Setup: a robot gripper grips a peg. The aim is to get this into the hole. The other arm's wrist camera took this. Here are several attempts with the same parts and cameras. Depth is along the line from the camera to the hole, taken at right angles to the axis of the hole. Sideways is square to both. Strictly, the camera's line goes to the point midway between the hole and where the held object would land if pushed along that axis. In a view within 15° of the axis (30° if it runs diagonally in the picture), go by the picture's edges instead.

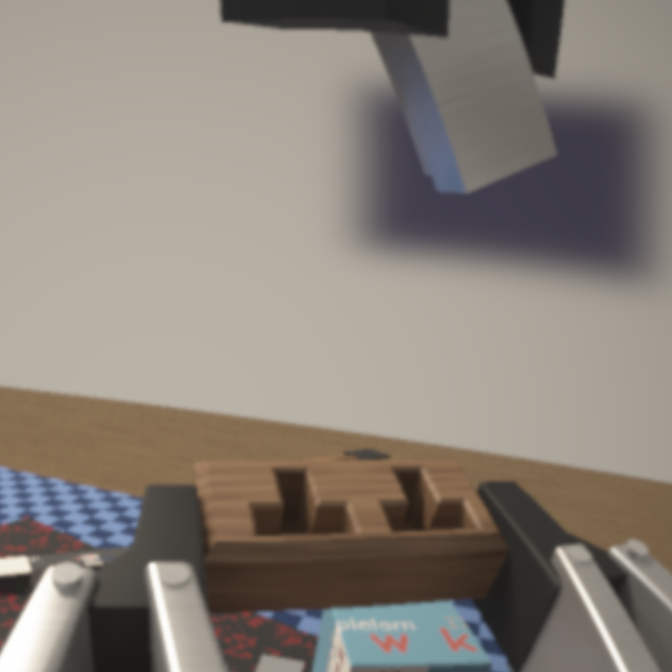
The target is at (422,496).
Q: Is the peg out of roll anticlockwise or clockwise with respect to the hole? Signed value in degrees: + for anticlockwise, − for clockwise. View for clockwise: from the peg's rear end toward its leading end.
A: 13
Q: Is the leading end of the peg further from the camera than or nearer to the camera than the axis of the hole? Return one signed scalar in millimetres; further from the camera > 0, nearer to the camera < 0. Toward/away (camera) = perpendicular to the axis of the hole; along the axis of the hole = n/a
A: -14.9
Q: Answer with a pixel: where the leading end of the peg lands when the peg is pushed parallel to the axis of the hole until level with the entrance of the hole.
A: (385,538)

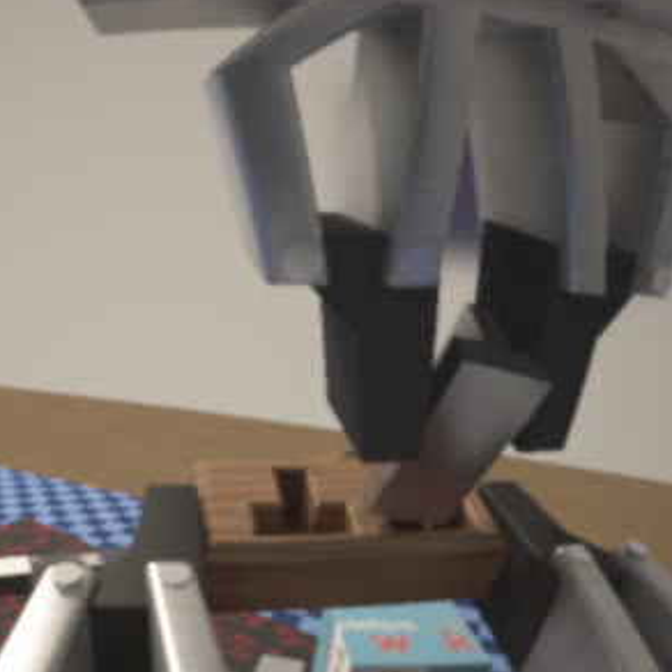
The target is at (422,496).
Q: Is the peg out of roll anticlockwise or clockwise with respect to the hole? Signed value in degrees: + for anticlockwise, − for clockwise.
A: -4
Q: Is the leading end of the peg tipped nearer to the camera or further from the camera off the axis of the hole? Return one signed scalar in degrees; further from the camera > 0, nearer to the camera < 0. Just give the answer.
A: 8
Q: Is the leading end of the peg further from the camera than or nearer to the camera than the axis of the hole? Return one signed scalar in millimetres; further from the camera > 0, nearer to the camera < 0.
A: -3.3
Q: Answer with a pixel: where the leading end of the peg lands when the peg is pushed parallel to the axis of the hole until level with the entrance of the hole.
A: (394,498)

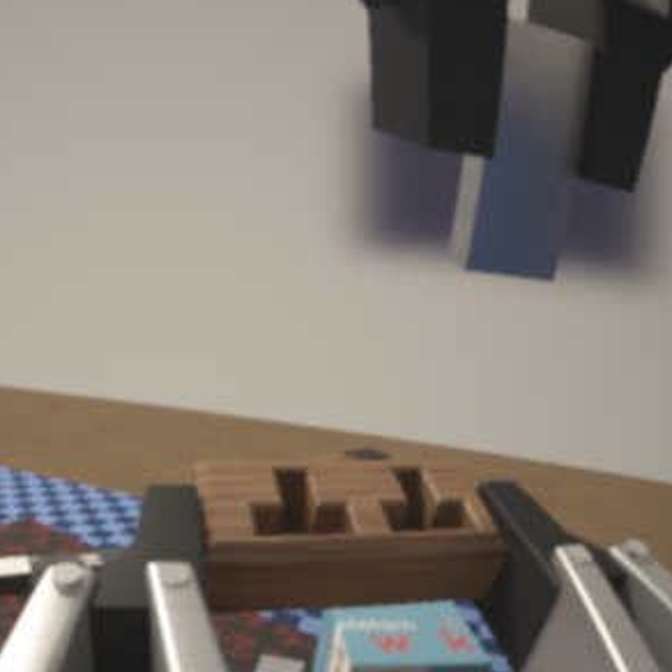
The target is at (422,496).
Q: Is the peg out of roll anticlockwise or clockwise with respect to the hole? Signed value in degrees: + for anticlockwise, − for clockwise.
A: 0
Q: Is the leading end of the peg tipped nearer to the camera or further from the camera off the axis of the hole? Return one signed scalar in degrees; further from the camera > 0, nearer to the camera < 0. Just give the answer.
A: 0
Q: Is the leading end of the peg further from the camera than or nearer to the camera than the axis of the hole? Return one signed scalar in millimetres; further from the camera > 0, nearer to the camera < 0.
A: 0.0
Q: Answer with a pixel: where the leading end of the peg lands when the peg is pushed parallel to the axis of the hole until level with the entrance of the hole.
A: (422,496)

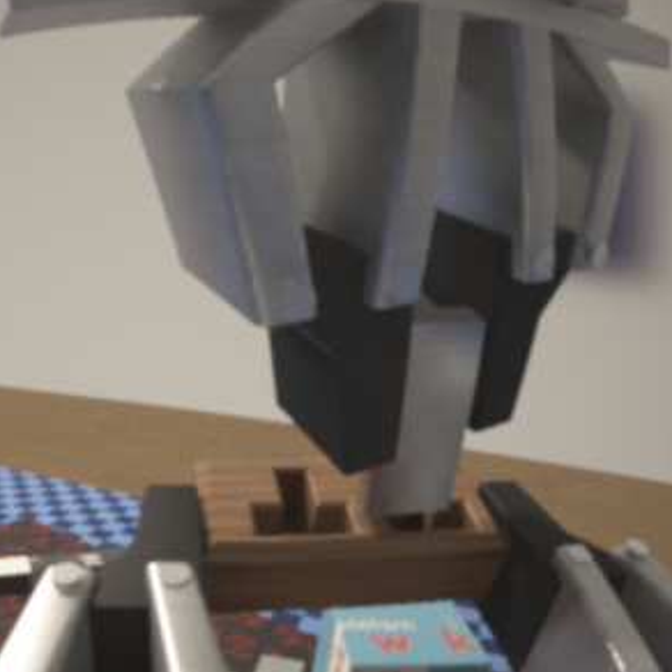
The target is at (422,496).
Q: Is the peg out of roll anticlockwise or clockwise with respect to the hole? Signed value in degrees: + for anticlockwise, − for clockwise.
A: -1
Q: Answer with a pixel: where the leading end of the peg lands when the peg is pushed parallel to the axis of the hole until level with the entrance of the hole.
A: (391,496)

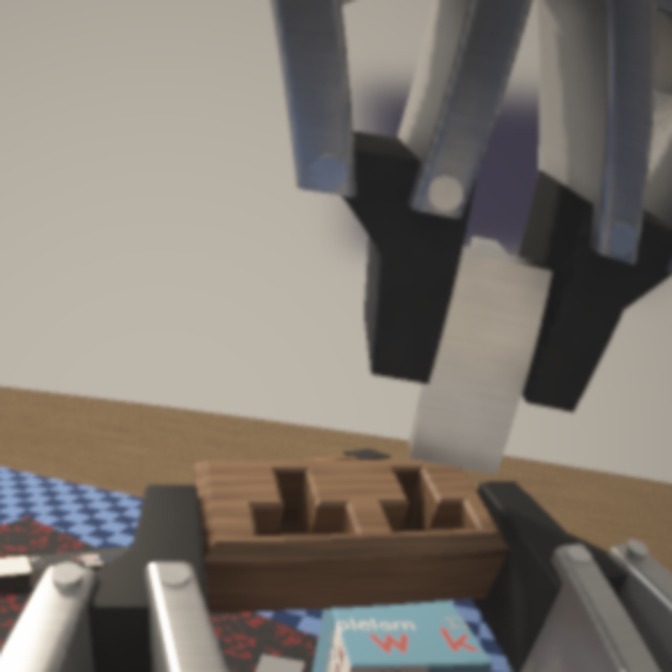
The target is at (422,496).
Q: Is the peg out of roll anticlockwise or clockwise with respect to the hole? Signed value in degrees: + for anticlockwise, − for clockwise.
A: -19
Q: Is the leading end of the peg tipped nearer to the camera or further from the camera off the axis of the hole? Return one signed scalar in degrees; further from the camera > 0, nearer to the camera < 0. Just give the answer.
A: -2
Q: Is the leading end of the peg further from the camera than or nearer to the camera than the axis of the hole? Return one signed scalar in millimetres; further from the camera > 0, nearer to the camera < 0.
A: 1.7
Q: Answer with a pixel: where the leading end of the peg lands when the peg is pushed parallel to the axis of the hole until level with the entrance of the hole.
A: (433,494)

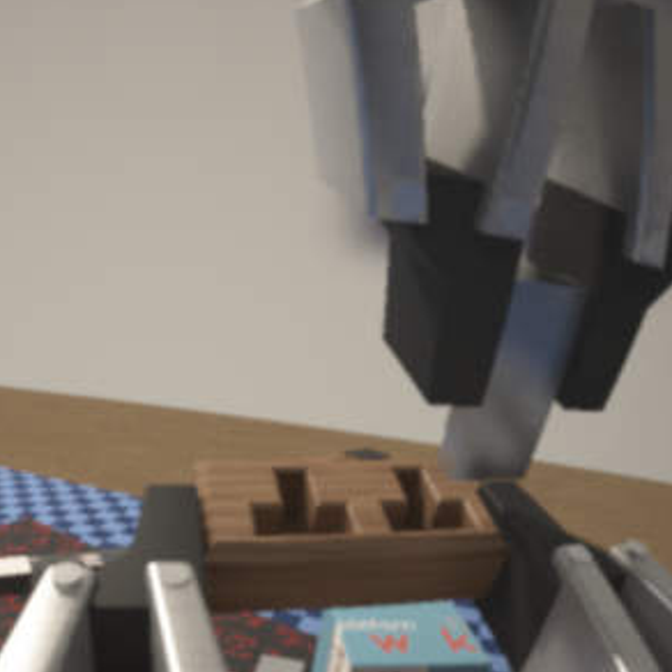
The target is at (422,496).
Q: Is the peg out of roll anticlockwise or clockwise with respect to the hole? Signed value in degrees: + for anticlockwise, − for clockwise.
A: 0
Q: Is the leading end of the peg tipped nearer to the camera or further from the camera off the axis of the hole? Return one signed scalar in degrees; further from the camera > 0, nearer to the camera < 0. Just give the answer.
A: 0
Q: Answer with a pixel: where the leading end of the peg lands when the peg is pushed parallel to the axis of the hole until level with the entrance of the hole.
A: (453,500)

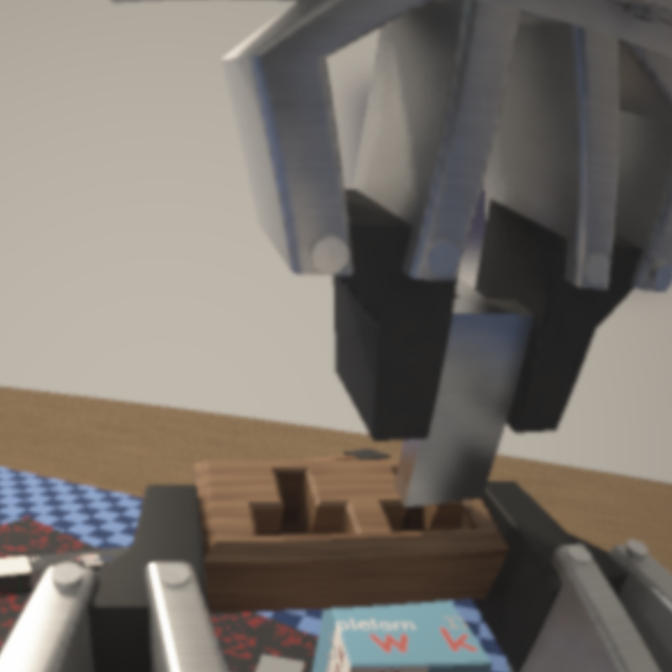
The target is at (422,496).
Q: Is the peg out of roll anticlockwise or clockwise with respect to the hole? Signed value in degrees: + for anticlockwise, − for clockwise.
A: 2
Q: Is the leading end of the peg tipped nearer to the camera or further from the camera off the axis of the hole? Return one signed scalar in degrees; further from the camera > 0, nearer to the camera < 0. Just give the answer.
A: 2
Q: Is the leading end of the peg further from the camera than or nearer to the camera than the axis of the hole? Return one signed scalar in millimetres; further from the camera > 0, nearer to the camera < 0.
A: 0.3
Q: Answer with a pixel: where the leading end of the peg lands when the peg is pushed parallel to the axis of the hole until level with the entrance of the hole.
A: (421,495)

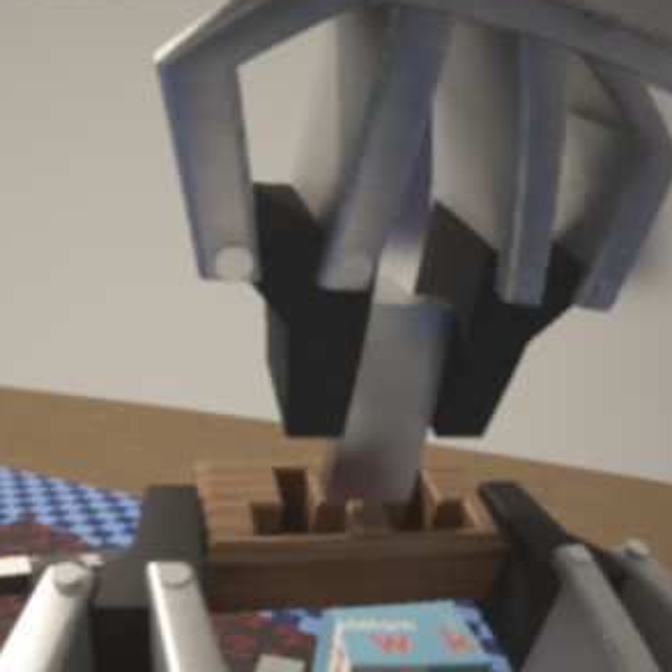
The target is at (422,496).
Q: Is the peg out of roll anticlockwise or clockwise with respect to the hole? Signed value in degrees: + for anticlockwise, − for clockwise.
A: -1
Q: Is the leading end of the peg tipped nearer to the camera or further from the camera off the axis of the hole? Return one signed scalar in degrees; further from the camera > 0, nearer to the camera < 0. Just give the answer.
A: -3
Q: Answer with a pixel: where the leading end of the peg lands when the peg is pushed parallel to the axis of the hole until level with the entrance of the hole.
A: (354,486)
